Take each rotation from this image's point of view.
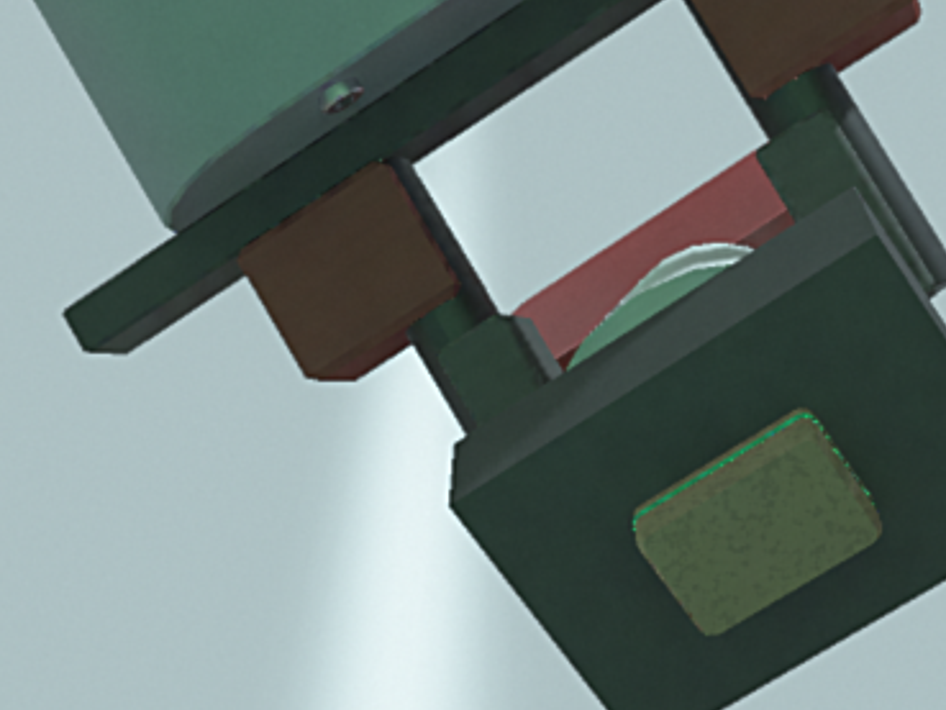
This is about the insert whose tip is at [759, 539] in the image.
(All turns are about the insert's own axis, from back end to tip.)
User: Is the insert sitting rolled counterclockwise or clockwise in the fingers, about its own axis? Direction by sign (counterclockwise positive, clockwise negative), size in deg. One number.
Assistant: 1.4
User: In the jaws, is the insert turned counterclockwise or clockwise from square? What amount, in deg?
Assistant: Counterclockwise, 1.4°
